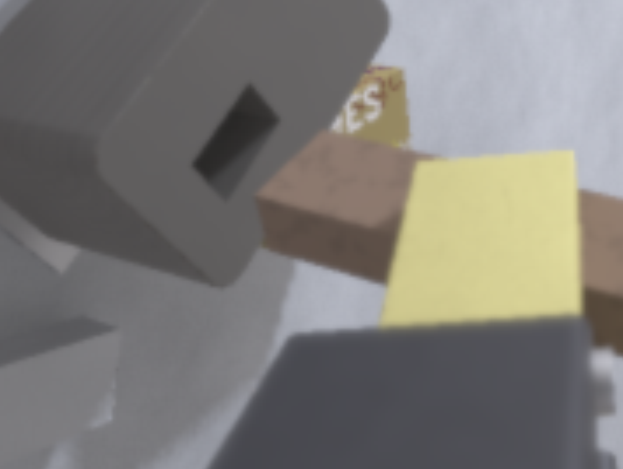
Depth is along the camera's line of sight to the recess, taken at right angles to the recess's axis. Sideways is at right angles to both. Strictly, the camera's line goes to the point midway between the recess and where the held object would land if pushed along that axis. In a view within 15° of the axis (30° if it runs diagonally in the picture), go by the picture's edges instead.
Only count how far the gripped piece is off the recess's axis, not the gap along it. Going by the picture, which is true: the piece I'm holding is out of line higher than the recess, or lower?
lower
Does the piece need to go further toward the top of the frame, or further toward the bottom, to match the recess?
Further toward the top
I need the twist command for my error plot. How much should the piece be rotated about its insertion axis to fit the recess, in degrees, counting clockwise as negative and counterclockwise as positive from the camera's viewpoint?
21°
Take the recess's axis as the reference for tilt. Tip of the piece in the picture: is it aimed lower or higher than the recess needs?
higher
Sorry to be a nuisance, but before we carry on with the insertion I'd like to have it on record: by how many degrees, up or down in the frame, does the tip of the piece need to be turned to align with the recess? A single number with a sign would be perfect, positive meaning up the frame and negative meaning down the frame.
-2°
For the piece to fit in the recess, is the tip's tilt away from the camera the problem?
No
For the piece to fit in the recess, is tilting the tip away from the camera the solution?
Yes
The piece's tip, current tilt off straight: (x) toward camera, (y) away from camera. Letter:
x
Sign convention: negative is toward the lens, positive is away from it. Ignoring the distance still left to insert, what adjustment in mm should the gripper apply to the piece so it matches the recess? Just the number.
10
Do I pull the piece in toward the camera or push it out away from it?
Push it out away from the camera, 10 mm.
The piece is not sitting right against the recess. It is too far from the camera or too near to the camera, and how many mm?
Too near to the camera, by 10 mm.
